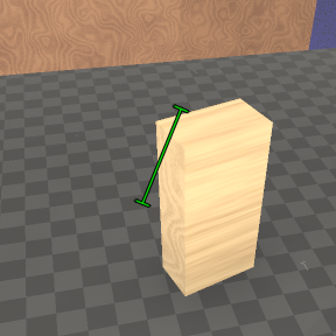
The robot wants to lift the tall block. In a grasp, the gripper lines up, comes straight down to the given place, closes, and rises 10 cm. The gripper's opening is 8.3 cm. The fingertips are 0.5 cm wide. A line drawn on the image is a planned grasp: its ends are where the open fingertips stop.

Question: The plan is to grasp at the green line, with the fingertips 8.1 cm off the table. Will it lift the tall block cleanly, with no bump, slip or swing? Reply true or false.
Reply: false
